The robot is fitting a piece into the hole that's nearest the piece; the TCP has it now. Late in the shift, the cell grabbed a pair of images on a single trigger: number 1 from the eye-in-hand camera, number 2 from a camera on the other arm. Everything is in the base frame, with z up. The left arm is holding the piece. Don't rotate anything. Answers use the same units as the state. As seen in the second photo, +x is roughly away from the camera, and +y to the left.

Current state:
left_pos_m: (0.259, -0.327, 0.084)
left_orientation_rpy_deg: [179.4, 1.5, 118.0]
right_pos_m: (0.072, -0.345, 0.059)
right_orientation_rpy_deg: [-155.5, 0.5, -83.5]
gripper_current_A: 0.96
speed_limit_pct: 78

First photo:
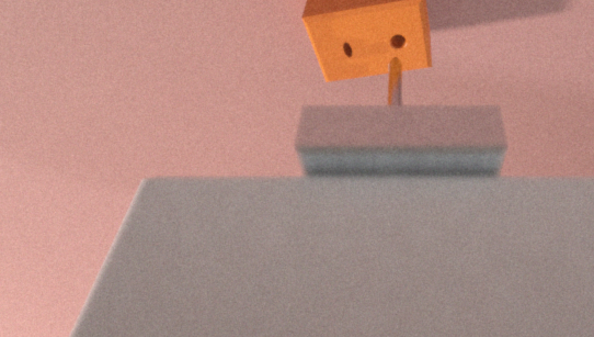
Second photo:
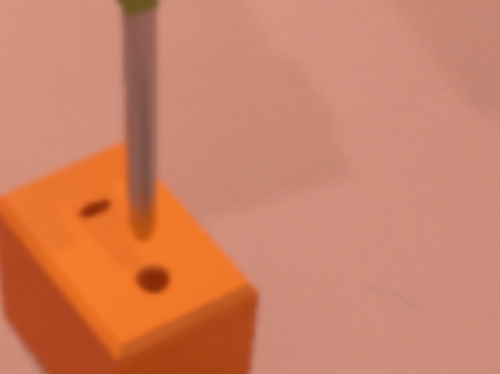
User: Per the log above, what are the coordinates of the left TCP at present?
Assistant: (0.259, -0.327, 0.084)
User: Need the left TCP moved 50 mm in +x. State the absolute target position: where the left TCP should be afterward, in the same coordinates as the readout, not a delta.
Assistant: (0.309, -0.327, 0.084)
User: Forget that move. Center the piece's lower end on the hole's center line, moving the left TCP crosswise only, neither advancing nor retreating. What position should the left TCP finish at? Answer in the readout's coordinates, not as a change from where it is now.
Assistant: (0.259, -0.329, 0.084)
